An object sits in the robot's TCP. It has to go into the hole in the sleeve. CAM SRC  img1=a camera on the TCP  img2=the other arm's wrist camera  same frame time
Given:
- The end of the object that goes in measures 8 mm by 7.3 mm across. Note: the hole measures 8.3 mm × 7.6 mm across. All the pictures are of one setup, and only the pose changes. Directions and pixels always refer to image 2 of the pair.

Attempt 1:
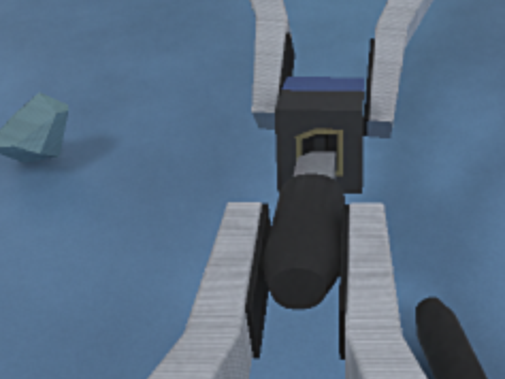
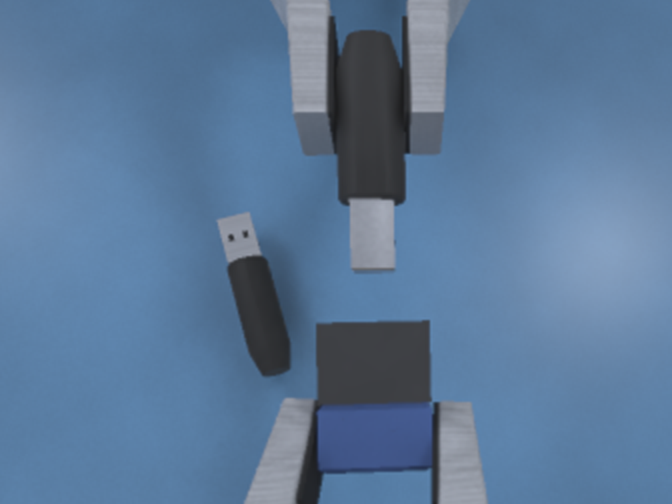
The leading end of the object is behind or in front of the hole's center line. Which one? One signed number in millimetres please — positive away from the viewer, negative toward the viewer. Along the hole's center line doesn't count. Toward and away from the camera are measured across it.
0.0
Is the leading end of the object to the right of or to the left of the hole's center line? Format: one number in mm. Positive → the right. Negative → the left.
0.0
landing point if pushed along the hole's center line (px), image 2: (375, 322)
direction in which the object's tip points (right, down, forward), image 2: [0.02, 1.00, -0.01]
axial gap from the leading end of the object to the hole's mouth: 8.7 mm

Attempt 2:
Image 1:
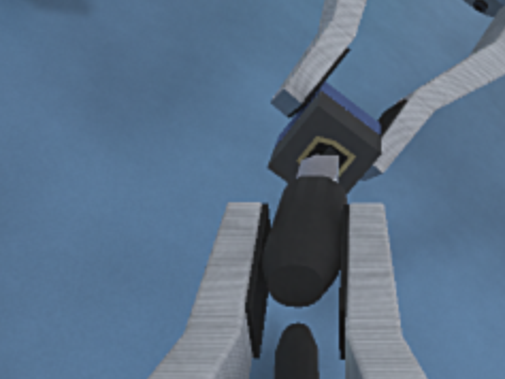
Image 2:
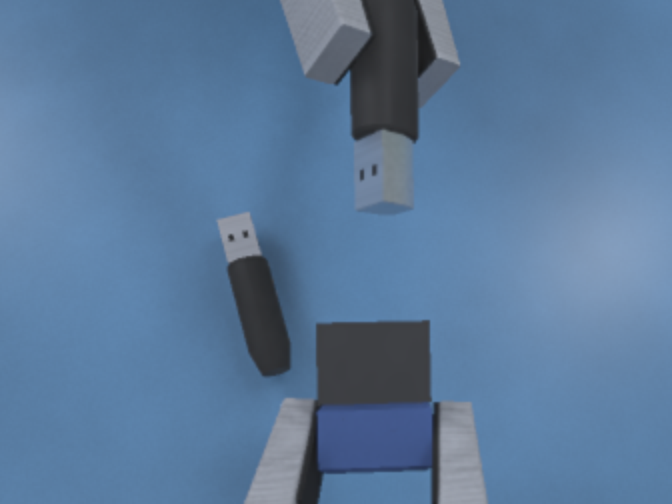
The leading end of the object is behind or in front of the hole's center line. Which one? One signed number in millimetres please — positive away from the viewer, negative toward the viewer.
-3.7
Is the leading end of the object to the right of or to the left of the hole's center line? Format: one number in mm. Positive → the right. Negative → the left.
+2.4
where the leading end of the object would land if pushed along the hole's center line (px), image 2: (389, 321)
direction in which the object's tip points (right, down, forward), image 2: [0.02, 1.00, -0.05]
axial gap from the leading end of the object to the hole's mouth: 18.7 mm

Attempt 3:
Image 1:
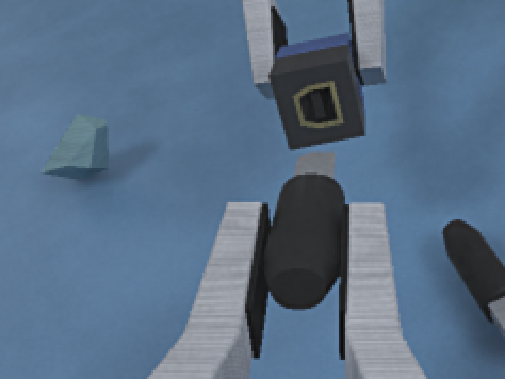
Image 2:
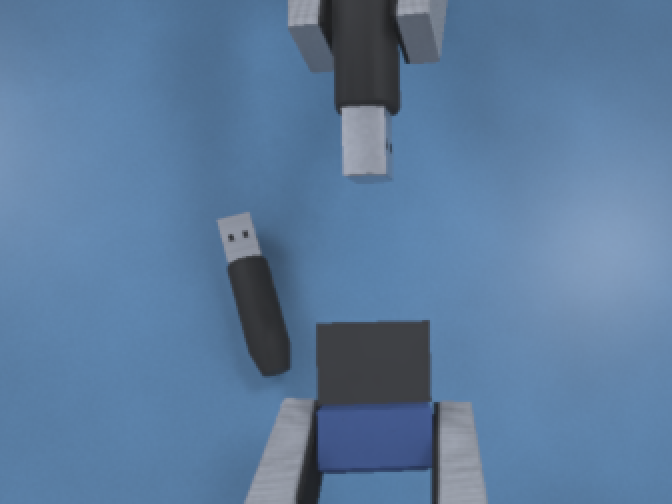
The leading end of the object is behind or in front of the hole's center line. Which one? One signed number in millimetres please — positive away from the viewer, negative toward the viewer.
+3.6
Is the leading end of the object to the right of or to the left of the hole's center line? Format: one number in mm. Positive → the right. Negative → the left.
-0.4
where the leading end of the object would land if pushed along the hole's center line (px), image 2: (372, 322)
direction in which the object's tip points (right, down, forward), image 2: [0.02, 1.00, 0.02]
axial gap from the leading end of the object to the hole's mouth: 25.6 mm
